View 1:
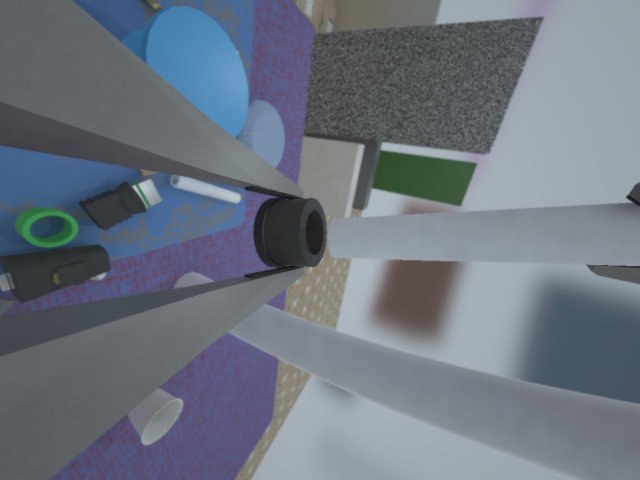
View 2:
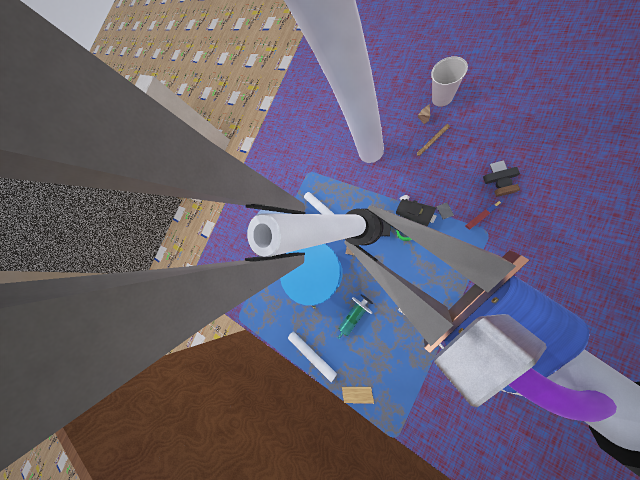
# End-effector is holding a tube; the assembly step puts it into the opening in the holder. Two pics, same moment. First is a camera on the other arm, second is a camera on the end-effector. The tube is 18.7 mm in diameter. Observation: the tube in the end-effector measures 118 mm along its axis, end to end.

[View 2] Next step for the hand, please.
Swing the tube's tail end 2° toward the top of the picture, pivoting on its tip. Shift the tube 2 mm toward the bottom of the picture and 2 mm further from the camera. Then guide it straight in.
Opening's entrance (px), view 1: (315, 232)
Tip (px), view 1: (335, 238)
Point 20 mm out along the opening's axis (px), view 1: (355, 232)
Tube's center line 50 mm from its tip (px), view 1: (459, 236)
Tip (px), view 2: (355, 225)
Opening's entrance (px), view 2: (356, 227)
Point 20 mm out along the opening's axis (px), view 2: (348, 227)
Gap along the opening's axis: 11 mm
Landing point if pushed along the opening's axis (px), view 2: (359, 225)
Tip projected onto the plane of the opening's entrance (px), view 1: (314, 238)
